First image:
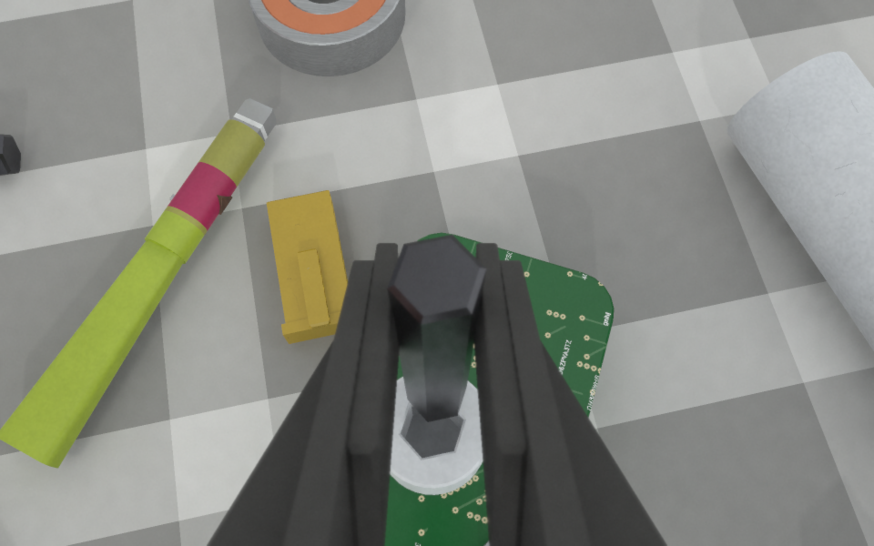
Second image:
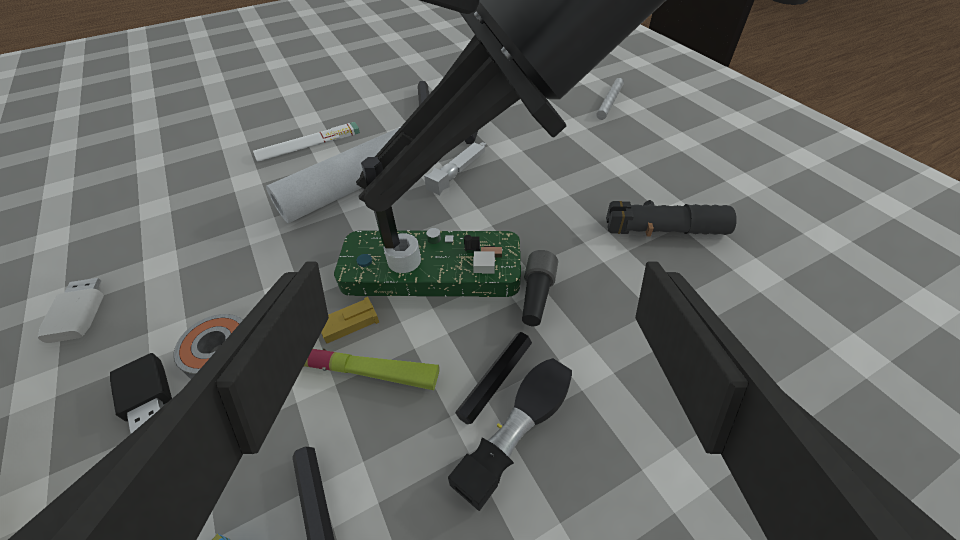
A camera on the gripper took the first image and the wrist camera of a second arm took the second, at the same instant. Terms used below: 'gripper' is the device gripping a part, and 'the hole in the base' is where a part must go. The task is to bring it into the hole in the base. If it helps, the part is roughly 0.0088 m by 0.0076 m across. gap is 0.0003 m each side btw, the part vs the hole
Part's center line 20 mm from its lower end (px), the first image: [437, 359]
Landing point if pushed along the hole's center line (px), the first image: [437, 396]
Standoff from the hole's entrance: 1.4 mm
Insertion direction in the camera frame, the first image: [0.00, 0.36, 0.93]
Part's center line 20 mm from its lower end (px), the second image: [383, 213]
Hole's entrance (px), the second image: [400, 244]
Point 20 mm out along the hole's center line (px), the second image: [393, 214]
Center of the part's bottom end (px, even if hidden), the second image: [391, 243]

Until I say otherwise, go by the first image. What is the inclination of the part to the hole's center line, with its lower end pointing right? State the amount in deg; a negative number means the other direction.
0.0

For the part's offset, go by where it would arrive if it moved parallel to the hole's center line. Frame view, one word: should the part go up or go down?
down
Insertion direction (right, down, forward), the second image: [0.02, 0.65, 0.76]
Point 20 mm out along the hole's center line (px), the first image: [431, 398]
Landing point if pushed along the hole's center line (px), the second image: [391, 245]
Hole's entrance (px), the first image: [432, 426]

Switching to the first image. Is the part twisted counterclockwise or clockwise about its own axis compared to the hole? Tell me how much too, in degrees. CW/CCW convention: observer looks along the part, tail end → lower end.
0.0°
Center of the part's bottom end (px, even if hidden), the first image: [437, 394]

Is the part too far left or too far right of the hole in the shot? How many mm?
Right, 0.7 mm

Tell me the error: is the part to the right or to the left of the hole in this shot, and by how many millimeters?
To the right, 0.7 millimeters

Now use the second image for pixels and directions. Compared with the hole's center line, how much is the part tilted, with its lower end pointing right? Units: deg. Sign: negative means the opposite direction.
0.0
